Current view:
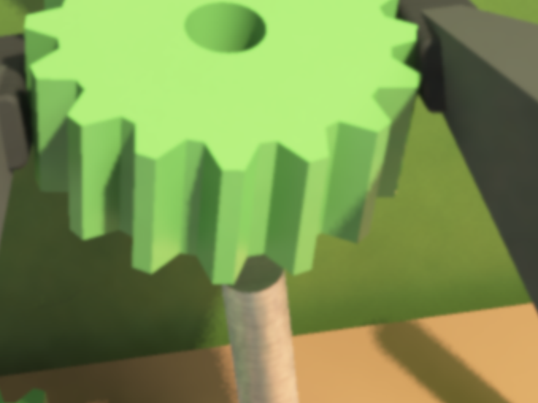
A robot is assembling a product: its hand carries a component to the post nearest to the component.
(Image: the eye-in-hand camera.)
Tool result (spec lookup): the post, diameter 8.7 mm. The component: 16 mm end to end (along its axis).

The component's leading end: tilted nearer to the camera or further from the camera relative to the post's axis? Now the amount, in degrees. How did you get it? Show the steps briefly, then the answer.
If it were straight, the component would be seen about 50° from end-on
It's seen about 47° from end-on
Its tail end leans 50 - 47 = 3° nearer to the camera, so its leading end points further from the camera
Answer: further, 3°
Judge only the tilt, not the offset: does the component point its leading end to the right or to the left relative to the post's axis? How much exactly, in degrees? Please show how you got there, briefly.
Leading end at (216, 136)
10 mm back along its center line: (222, 71)
If it were straight, that would be at (207, 68)
The difference has a component of 13.8 px to the right
At about 8.79 px/mm, that's 13.8 / 8.79 = 1.6 mm
Its tail end leans asin(1.6 / 10) = 9° that way, so its leading end points to the left
Answer: left, 9°
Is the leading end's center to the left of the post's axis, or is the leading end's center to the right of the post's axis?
left
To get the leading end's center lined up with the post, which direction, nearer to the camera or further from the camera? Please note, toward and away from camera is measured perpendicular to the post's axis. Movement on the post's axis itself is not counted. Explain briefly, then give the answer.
Leading end at (216, 136), post at (251, 268)
Gap along the axis ≈ 28.5 mm
Pushed straight on, it lands at (239, 301)
Its miss has a component of 31.7 px nearer to the camera
Scale that way ≈ 5.73 px/mm
Offset = 31.7 / 5.73 = 5.5 mm
Answer: further
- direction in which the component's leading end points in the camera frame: [-0.07, 0.82, 0.57]
